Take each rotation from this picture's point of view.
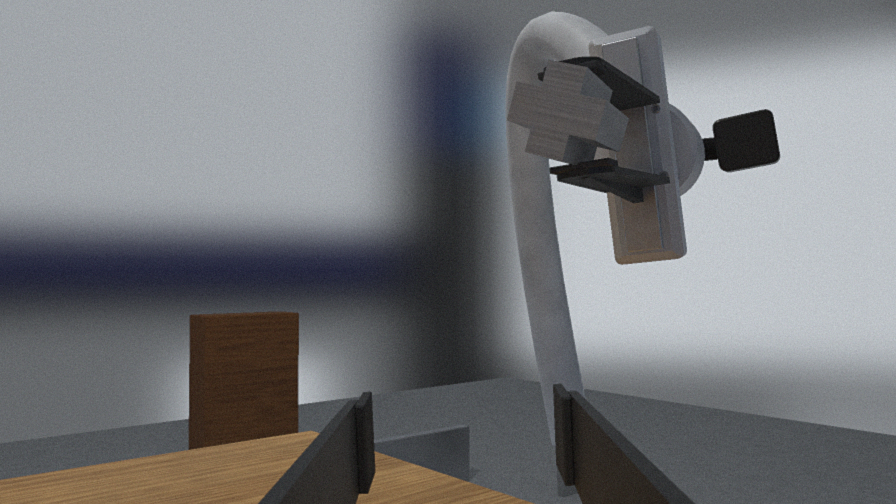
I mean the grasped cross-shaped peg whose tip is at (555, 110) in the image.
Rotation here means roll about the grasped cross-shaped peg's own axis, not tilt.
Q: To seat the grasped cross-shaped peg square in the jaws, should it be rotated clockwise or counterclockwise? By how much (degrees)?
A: counterclockwise, 23°
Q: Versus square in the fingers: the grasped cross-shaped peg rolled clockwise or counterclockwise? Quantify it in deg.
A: clockwise, 23°
